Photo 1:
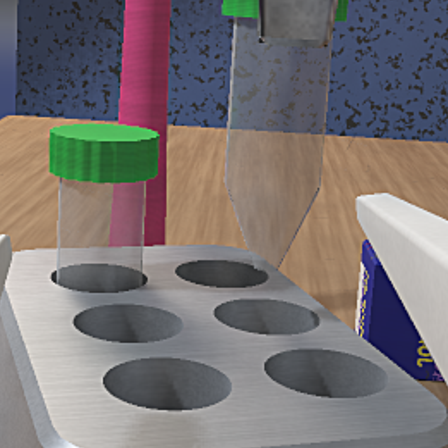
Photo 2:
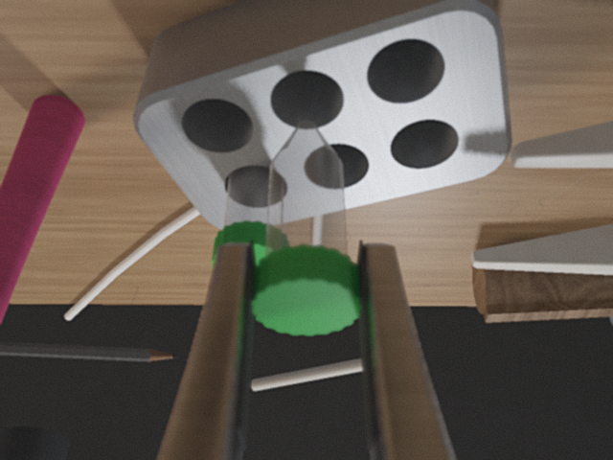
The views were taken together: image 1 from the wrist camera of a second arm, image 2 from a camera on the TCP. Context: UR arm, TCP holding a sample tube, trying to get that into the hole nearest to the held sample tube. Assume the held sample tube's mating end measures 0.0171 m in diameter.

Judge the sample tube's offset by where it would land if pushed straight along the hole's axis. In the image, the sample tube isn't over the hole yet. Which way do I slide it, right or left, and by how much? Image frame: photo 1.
Right, 0.7 mm

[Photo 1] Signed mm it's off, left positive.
0.7 mm

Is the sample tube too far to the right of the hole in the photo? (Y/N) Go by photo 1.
N
